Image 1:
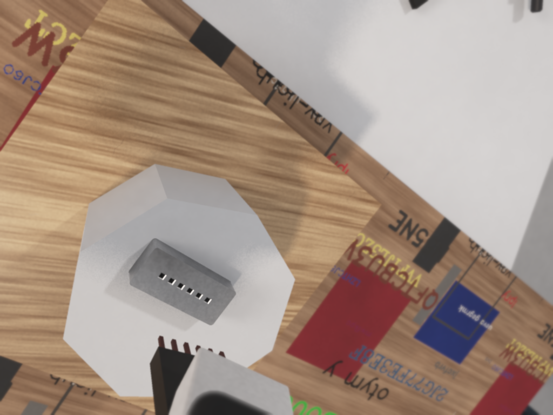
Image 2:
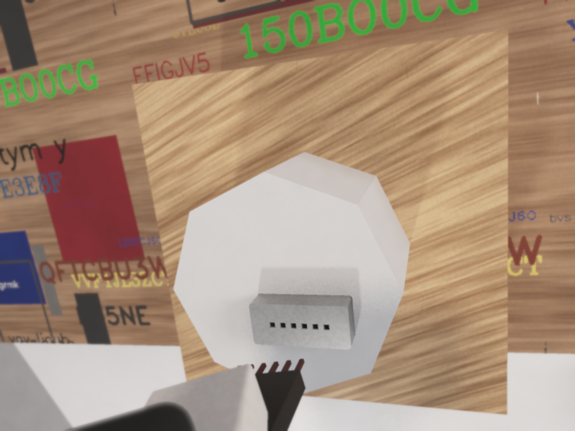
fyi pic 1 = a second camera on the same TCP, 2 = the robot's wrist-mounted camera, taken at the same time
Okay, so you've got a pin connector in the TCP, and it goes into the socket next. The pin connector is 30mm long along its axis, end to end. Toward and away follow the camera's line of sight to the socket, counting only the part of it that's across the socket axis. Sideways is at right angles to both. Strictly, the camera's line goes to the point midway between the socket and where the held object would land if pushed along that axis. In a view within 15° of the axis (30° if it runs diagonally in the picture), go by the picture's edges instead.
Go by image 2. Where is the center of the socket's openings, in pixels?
(298, 326)
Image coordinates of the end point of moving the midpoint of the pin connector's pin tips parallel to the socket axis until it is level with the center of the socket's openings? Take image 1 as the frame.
(178, 296)
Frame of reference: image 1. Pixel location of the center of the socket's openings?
(185, 288)
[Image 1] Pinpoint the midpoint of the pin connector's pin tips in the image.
(191, 345)
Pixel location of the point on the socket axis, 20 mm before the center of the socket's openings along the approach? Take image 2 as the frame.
(269, 378)
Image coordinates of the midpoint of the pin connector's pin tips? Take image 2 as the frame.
(270, 364)
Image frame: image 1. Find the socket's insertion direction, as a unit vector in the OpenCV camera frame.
[-0.33, -0.31, 0.89]
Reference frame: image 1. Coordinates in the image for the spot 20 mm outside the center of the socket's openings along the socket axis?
(200, 339)
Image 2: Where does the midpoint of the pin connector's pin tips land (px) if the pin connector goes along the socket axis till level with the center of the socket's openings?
(298, 316)
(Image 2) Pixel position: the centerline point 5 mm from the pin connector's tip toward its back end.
(261, 379)
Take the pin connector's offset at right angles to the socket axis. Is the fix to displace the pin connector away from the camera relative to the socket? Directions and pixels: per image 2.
Yes
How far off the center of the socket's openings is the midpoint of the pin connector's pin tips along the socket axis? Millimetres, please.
19.0 mm
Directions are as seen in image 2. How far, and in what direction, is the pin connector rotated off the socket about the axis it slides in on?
11 degrees counterclockwise
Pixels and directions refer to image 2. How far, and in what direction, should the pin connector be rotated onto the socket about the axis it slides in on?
11 degrees clockwise
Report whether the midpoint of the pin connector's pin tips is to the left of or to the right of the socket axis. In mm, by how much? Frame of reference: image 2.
Left, 1.2 mm
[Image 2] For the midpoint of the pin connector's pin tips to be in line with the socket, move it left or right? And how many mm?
Right, 1.2 mm
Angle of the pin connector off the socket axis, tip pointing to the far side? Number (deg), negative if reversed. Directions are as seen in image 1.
0
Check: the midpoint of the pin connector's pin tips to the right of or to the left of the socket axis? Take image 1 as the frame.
Left
